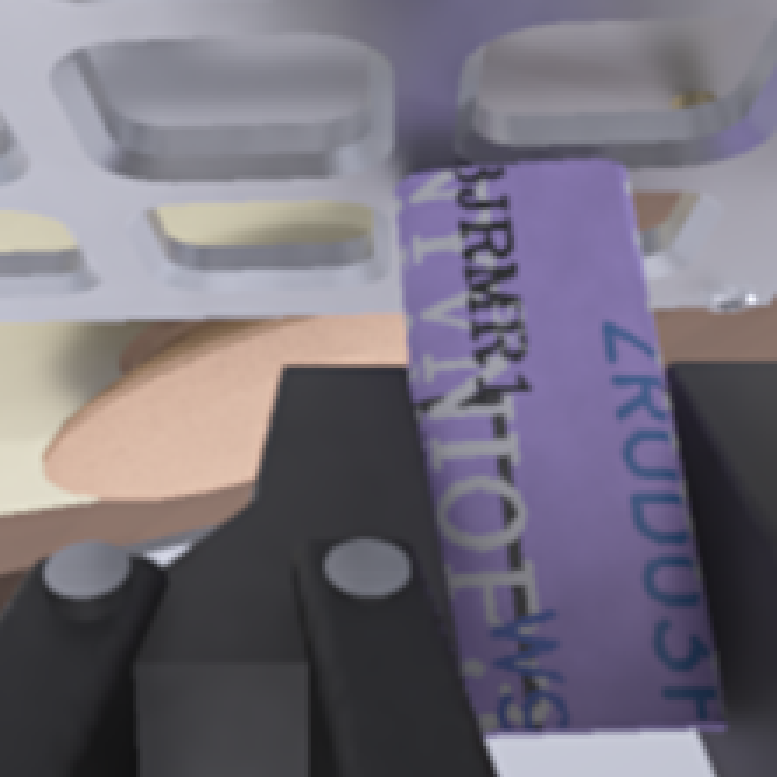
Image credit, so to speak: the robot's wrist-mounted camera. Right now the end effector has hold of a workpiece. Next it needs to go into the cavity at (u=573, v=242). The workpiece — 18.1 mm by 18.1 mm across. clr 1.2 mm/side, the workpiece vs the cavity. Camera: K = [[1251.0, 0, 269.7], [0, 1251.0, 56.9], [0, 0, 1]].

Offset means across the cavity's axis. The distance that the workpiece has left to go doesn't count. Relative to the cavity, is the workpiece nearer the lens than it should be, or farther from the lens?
Nearer
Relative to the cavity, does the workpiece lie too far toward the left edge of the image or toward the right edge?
It lies too far toward the left edge.
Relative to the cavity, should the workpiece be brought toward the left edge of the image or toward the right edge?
It should be brought toward the right edge.
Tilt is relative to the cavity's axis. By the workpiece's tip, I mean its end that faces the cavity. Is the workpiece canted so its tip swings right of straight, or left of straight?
Left
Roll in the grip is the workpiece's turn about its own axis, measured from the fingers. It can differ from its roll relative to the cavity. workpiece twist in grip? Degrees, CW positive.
-6°
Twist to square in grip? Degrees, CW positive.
+6°
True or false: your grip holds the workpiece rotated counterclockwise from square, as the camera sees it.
True
